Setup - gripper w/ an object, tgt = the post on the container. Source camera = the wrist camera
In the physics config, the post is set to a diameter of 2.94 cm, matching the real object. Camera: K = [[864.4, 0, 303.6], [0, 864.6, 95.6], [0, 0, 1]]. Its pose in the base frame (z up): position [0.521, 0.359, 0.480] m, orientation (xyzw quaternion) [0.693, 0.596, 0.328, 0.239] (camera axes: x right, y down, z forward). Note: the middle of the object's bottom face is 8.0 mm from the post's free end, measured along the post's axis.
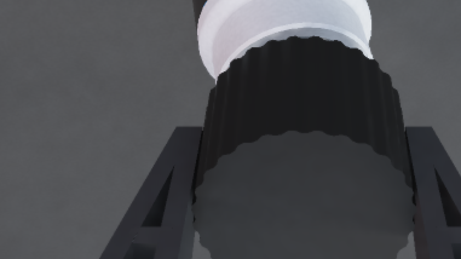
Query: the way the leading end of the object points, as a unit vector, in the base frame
[0.20, 0.15, -0.97]

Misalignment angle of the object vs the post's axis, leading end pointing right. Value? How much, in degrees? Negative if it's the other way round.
8

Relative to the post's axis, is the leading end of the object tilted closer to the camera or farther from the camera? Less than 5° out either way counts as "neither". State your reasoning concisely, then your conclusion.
Leading end at [304, 118]
20 mm back along its center line: [304, 195]
If it were straight, that would be at [325, 209]
The difference has a component of 15.3 px closer to the camera
At about 3.62 px/mm, that's 15.3 / 3.62 = 4.2 mm
Its rear end leans asin(4.2 / 20) = 12° that way, so its leading end points farther from the camera
Final answer: farther

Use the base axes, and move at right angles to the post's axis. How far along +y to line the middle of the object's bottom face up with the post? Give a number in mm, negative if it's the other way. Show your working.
Move right ≈ 0.1 mm, along [-0.07, 1.00, 0.00]
Move farther from the camera ≈ -0.3 mm, along [1.00, 0.07, 0.00]
y: 0.1 × 1.0 + -0.3 × 0.07 = 0.1 mm
Final answer: 0.1

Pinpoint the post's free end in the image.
[297, 84]

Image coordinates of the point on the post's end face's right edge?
[371, 67]

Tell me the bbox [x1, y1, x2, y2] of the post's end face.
[220, 27, 371, 135]

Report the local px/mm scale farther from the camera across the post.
3.7

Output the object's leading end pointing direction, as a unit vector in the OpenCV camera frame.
[0.00, -0.59, 0.81]

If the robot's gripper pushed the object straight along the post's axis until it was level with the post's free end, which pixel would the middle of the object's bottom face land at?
[296, 85]
